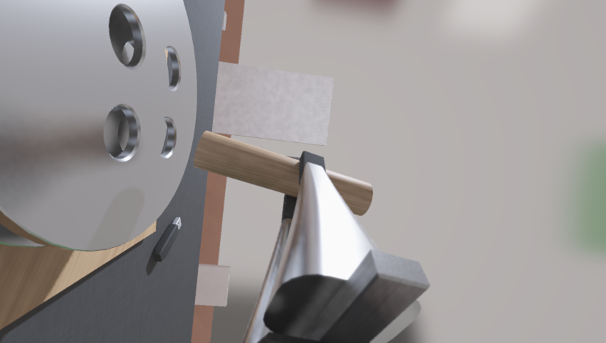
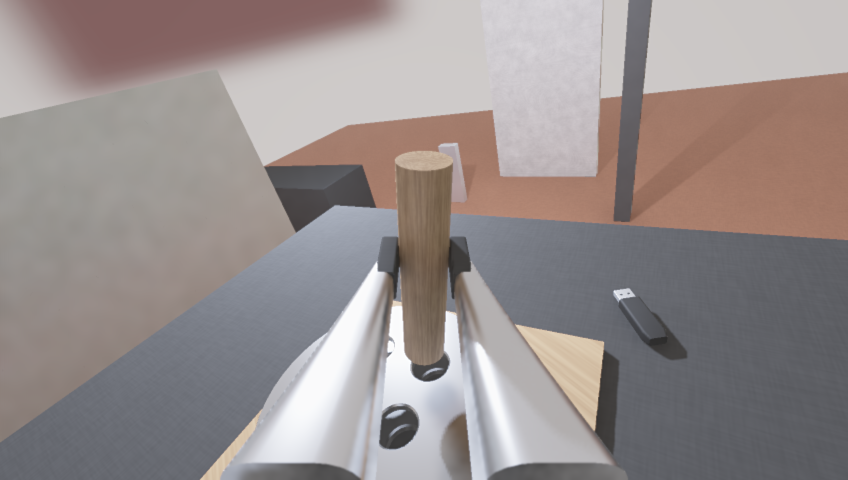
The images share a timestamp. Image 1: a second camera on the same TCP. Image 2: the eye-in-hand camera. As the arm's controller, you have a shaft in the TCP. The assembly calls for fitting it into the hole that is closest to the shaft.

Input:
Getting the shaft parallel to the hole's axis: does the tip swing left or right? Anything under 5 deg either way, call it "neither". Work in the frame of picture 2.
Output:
right
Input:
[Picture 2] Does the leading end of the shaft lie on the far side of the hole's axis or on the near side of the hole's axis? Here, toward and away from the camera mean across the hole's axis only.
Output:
near side
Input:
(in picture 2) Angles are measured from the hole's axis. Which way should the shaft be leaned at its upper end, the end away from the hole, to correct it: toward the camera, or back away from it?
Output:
Back away from it
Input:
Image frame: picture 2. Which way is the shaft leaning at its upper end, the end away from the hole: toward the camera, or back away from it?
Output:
Toward the camera
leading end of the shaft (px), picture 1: [201, 149]
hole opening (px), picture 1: [167, 137]
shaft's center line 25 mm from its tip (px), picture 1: [244, 162]
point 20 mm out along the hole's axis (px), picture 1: [202, 141]
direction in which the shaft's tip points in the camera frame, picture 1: [-0.94, -0.30, -0.19]
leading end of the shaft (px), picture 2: [424, 348]
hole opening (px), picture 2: [429, 363]
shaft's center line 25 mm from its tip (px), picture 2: [424, 314]
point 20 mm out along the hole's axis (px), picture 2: [422, 340]
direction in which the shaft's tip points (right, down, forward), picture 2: [0.00, 0.85, 0.53]
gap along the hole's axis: 21.4 mm
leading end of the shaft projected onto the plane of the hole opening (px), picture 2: [432, 373]
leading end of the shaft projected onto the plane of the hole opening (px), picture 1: [162, 144]
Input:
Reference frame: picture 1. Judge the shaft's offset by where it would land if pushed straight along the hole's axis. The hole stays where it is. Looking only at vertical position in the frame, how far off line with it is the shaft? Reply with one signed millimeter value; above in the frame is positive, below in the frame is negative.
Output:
-4.5 mm
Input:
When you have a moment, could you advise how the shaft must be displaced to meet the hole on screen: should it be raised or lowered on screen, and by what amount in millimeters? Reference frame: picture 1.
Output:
Raised, 4.5 mm
